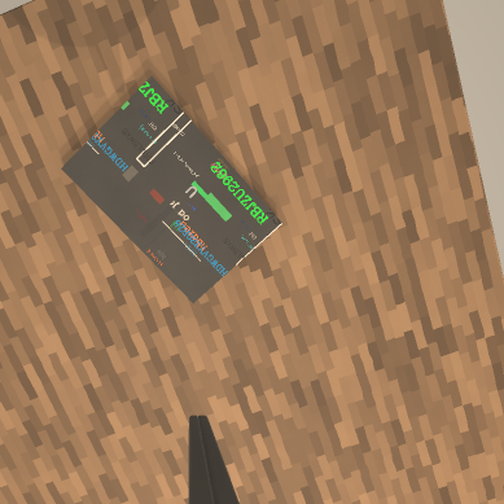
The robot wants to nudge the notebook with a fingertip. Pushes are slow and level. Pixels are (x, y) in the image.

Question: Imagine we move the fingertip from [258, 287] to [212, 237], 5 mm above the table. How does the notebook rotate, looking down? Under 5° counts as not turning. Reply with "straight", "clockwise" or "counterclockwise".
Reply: straight
